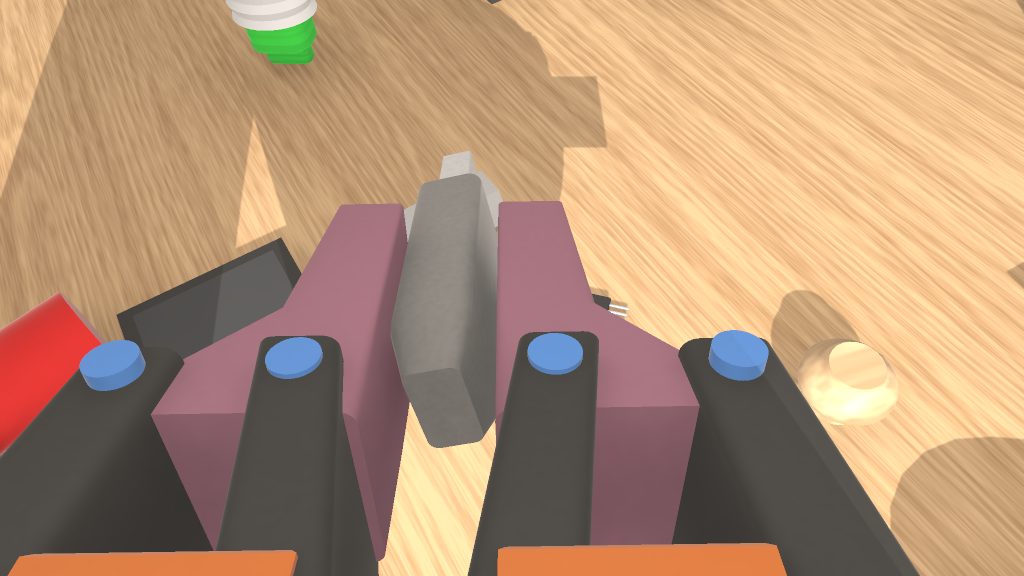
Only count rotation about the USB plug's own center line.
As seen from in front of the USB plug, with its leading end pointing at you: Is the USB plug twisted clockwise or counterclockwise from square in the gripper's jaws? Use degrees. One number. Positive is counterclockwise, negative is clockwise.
-12
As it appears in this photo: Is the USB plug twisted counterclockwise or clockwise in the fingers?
Counterclockwise
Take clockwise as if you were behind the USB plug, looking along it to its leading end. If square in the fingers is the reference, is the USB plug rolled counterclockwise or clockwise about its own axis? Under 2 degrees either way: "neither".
Counterclockwise
